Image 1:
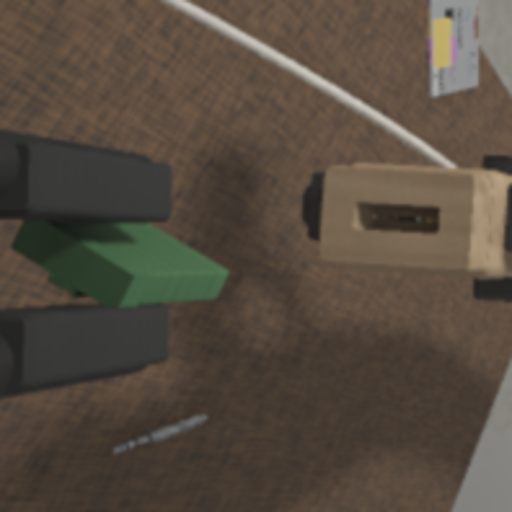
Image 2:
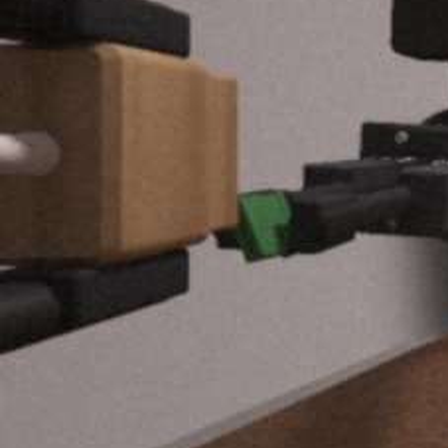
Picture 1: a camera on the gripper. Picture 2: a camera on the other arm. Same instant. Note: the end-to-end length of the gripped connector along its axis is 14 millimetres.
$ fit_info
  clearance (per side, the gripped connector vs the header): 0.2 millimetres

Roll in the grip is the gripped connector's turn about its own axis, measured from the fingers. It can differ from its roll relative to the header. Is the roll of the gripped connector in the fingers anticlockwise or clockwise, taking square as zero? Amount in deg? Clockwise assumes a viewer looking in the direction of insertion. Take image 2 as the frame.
clockwise, 28 degrees

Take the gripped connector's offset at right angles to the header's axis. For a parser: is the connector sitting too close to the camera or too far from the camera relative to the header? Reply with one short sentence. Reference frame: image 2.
It is too far from the camera.

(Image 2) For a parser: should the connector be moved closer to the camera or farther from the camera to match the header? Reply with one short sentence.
It should be moved closer to the camera.

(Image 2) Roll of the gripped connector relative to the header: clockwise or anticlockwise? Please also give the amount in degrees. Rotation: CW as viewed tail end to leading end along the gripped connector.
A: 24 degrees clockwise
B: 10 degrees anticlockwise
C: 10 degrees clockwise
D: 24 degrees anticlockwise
A

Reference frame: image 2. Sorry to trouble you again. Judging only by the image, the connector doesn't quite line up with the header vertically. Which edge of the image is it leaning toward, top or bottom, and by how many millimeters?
Bottom, 16.6 mm
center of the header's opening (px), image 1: (396, 217)
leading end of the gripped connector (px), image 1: (181, 260)
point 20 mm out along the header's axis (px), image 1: (319, 209)
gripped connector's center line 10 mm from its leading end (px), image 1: (107, 261)
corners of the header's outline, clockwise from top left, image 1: (355, 201), (440, 206), (438, 234), (352, 229)
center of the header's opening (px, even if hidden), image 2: (192, 153)
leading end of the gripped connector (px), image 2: (242, 230)
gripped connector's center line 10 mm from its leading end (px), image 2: (273, 225)
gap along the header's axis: 22.7 mm
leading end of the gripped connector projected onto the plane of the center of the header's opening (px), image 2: (146, 250)
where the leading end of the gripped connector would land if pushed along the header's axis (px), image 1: (295, 259)

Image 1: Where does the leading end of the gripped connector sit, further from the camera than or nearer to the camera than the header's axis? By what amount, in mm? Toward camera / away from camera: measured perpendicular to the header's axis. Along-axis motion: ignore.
further, 17.7 mm
